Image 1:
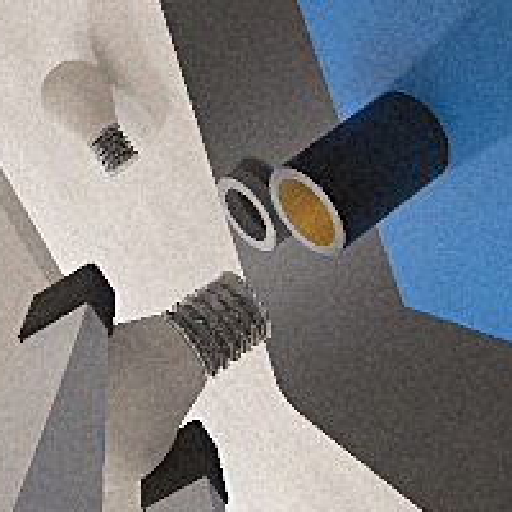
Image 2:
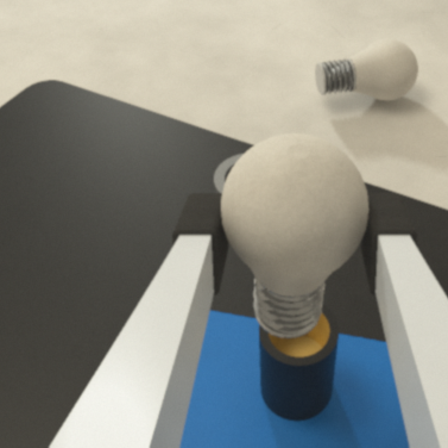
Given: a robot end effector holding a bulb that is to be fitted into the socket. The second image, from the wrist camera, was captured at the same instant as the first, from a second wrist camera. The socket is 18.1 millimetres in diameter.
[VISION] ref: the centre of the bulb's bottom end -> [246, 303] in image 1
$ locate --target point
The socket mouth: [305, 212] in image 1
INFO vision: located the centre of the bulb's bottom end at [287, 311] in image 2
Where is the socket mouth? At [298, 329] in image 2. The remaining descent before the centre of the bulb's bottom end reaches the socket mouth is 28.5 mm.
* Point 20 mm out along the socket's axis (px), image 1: [238, 262]
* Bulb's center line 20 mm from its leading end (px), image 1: [166, 359]
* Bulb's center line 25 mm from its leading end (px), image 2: [292, 243]
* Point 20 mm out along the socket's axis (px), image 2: [300, 287]
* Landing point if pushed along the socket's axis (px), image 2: [286, 371]
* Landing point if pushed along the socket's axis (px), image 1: [349, 225]

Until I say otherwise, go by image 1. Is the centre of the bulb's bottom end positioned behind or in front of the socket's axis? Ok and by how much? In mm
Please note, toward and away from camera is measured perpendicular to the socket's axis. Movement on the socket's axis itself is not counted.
11.6 mm in front

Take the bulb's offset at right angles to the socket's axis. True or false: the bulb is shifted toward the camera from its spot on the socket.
True

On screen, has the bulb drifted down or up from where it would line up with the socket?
Down

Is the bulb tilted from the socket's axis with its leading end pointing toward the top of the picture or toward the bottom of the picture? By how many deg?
2 deg down

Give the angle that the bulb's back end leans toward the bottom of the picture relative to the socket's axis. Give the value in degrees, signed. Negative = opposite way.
-2

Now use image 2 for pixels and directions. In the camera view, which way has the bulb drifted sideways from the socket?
To the left
